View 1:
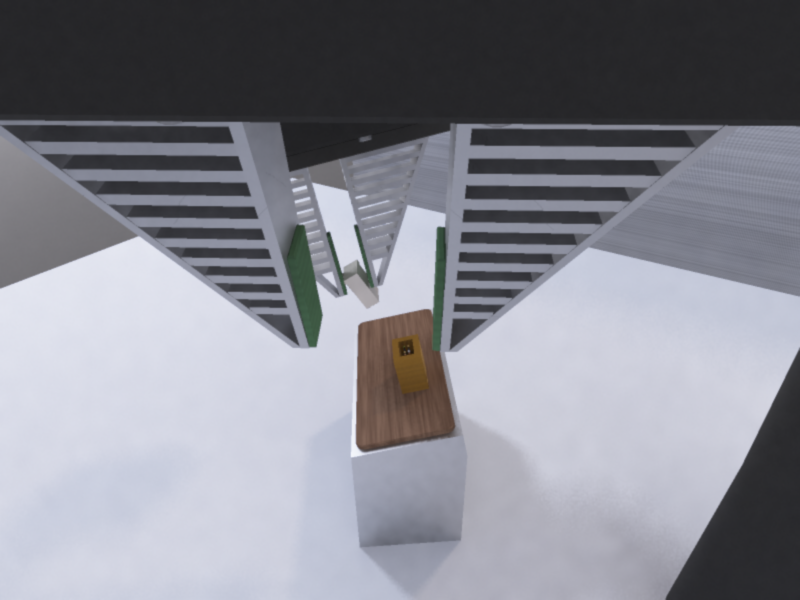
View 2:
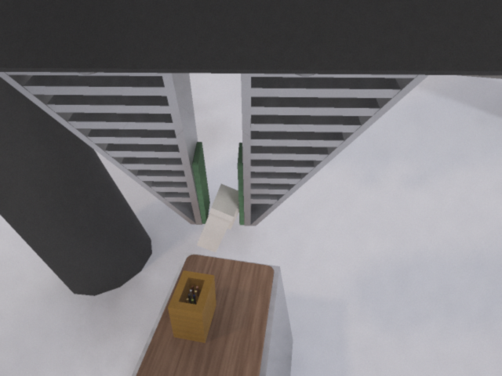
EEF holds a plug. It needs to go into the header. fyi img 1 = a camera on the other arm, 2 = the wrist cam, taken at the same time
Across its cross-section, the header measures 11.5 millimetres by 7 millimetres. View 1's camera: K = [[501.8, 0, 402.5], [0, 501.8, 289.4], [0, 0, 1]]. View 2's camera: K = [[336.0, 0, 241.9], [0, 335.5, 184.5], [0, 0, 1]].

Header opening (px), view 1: (406, 347)
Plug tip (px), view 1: (372, 299)
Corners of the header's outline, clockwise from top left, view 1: (398, 341), (412, 338), (414, 353), (399, 356)
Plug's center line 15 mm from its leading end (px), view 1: (353, 274)
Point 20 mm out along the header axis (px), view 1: (397, 313)
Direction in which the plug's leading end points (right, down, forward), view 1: [0.52, 0.70, 0.48]
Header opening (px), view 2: (192, 290)
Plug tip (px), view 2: (210, 237)
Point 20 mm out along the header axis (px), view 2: (187, 254)
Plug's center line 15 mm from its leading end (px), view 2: (224, 205)
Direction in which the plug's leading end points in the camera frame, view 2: [-0.34, 0.74, 0.58]
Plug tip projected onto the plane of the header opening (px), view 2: (214, 294)
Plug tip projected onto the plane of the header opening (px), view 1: (387, 351)

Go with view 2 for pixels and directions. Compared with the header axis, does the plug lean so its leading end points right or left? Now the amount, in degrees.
Left, 18.9°

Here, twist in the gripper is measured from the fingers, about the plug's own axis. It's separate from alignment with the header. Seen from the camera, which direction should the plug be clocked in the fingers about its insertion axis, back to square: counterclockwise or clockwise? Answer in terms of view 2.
counterclockwise

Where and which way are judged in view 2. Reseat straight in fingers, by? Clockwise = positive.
-8.0°

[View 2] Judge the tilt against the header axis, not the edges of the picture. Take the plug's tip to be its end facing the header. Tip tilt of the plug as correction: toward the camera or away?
As correction, the tip should be tilted 5.9° toward the camera.

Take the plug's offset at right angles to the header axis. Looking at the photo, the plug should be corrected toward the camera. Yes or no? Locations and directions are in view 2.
No
